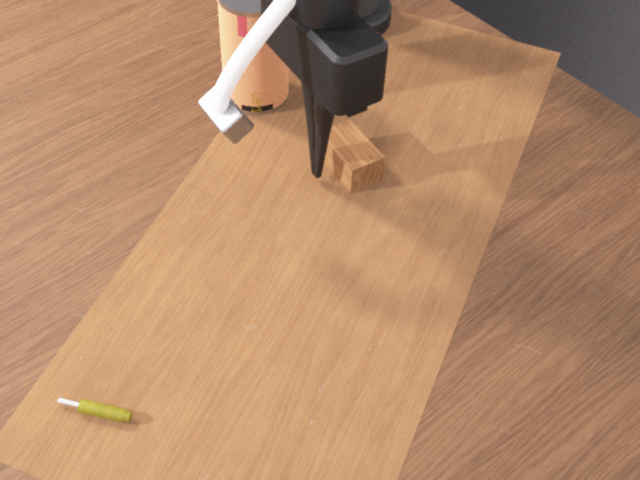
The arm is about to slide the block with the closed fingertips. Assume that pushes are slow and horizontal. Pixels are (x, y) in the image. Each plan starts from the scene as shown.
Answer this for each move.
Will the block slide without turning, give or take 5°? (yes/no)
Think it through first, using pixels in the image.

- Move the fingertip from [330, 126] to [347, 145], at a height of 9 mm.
Center of mass: [350, 155]
Looking along the push, its line passes 9 mm left of the center of mass.
Pushing on the left turns it clockwise.
Answer: no

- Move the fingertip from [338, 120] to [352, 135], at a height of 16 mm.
Center of mass: [350, 155]
Looking along the push, its line passes 17 mm left of the center of mass.
Pushing on the left turns it clockwise.
Answer: no
